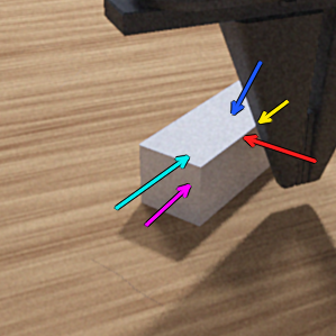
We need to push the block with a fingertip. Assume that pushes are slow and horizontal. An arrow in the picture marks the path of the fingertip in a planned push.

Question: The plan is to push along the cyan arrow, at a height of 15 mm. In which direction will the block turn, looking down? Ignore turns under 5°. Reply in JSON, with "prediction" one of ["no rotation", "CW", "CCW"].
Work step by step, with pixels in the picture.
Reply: The push goes from [116, 207] to [186, 157].
In the picture, it goes mostly right.
The center of mass is at [222, 146]. Projected to the push's height, it's at [222, 136].
The push's line passes through the center of mass.
Pushing right, through the center of mass, slides it with almost no turn.
Answer: {"prediction": "no rotation"}
